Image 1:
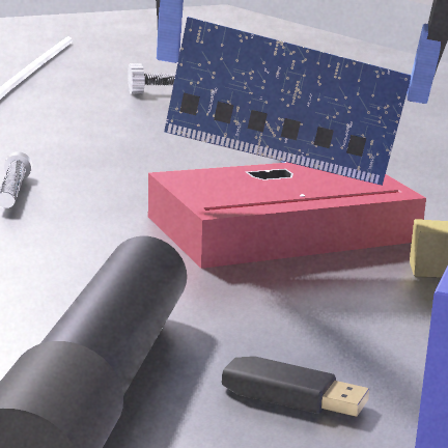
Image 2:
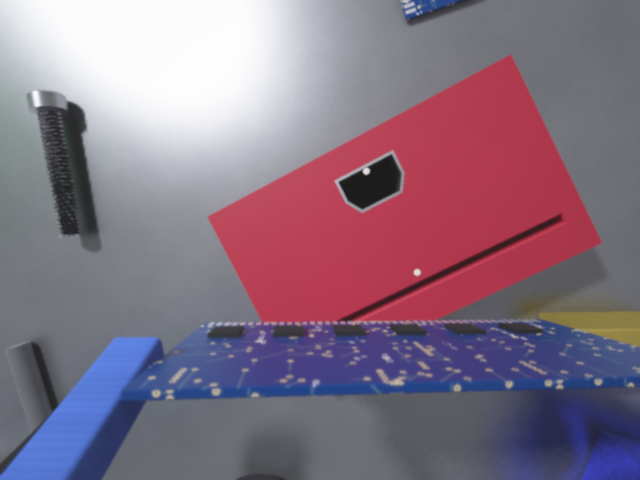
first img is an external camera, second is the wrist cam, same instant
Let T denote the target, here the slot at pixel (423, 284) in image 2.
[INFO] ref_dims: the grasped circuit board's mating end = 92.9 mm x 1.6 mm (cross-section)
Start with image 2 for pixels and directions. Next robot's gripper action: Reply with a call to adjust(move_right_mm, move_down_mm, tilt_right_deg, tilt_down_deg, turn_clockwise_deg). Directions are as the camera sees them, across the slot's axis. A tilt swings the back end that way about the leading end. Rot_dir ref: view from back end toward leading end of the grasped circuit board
adjust(14.8, -7.1, -10, 6, -27)
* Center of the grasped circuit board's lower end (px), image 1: (274, 159)
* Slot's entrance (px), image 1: (307, 199)
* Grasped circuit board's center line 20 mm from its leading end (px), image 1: (285, 112)
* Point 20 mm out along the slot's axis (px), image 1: (310, 154)
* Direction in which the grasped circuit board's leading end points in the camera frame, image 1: [-0.25, 0.92, 0.29]
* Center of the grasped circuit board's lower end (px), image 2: (379, 323)
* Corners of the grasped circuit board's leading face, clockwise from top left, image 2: (214, 322), (532, 319), (532, 324), (214, 328)
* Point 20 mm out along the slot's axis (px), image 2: (436, 300)
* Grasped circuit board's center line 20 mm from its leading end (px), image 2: (399, 341)
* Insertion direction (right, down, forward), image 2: [0.08, -0.08, 0.99]
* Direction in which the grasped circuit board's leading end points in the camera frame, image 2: [-0.09, 0.03, 1.00]
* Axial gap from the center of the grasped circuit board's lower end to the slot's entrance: 19.1 mm
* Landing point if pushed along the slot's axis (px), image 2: (376, 305)
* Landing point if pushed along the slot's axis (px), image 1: (272, 202)
